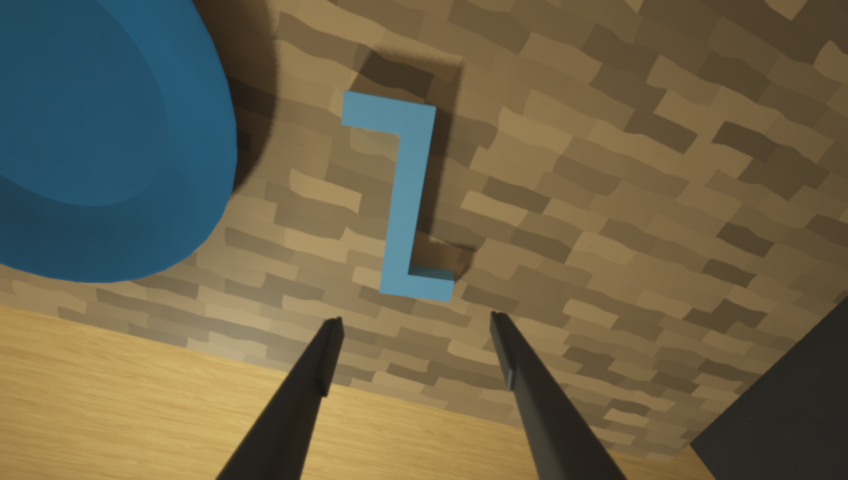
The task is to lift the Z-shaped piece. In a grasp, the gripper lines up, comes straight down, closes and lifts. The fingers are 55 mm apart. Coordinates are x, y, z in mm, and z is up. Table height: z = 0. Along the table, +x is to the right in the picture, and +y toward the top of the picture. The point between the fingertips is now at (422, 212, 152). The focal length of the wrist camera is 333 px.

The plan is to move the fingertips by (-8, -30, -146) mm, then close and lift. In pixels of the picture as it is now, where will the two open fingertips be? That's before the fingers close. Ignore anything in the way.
(372, 237) and (440, 234)

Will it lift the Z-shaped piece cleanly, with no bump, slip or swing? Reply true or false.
true

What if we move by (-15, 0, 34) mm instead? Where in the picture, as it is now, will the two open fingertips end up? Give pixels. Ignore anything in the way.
(267, 404) and (462, 396)

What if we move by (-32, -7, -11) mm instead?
(271, 323) and (404, 318)

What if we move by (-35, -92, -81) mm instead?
(329, 355) and (407, 352)

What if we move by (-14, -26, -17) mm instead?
(325, 347) and (446, 343)
